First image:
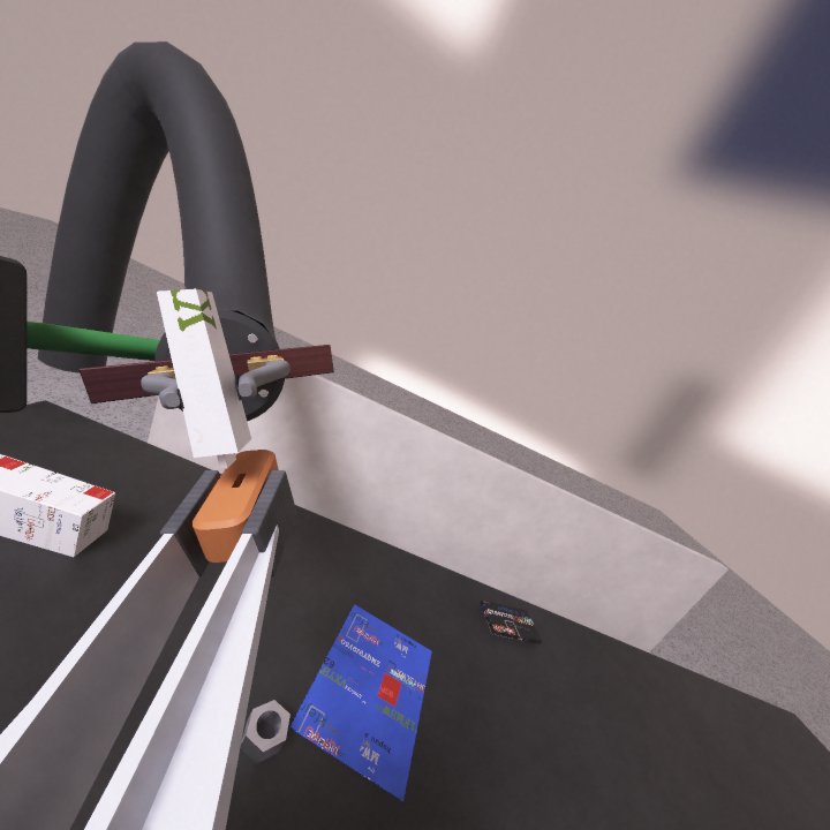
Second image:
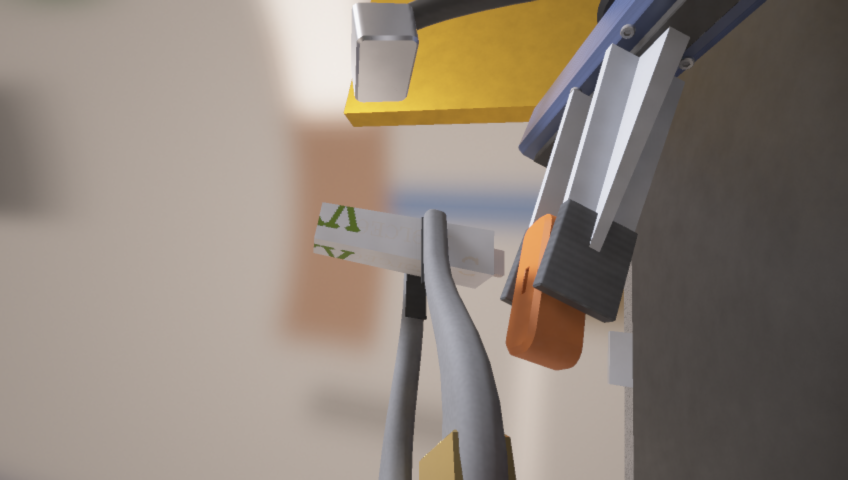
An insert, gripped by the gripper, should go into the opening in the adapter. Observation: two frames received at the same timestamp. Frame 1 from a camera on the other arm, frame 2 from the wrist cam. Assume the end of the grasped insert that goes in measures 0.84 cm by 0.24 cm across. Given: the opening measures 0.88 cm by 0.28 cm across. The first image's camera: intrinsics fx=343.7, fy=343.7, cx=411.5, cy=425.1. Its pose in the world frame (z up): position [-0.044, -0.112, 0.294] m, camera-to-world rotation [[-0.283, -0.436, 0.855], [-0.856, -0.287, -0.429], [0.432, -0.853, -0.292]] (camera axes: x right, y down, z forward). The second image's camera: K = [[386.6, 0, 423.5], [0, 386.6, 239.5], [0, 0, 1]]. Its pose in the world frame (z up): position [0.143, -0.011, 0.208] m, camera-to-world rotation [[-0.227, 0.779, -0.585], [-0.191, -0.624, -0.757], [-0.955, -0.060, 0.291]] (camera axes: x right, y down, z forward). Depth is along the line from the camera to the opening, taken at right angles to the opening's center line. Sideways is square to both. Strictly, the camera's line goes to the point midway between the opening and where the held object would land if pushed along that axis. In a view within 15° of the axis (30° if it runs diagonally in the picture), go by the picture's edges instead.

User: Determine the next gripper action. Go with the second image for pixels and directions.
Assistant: Swing the insert's back end 9° toward the top of the picture and 7° to the far side, pivoting on its tip. Shift the insert 2.4 mm toward the bottom of the picture. Then push it straight in.
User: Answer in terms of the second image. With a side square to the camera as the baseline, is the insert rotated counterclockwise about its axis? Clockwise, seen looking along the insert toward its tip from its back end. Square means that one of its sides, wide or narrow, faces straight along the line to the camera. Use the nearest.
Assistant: Yes
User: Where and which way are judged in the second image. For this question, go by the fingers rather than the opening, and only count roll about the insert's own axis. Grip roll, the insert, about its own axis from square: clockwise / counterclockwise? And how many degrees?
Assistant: Clockwise, 18°
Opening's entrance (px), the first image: (239, 479)
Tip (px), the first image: (228, 464)
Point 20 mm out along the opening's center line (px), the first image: (224, 432)
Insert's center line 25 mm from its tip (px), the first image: (211, 395)
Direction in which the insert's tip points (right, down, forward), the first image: [0.07, 0.95, 0.29]
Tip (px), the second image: (502, 264)
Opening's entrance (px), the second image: (525, 280)
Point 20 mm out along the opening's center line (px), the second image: (466, 258)
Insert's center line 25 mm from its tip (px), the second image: (426, 249)
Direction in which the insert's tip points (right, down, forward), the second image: [0.96, 0.19, 0.21]
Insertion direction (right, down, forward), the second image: [0.93, 0.34, 0.09]
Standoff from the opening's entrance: 8.5 mm
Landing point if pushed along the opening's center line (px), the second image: (527, 273)
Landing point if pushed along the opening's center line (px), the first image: (234, 483)
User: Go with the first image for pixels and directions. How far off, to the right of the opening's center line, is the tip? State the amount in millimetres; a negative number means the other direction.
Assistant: -1.7
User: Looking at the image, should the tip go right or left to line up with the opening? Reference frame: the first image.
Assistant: Right
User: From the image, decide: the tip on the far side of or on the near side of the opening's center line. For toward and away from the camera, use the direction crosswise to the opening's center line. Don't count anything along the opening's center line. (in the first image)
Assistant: Near side
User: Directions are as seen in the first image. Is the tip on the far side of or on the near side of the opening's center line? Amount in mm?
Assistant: Near side, 1.6 mm
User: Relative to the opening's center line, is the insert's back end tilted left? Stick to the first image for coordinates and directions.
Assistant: No
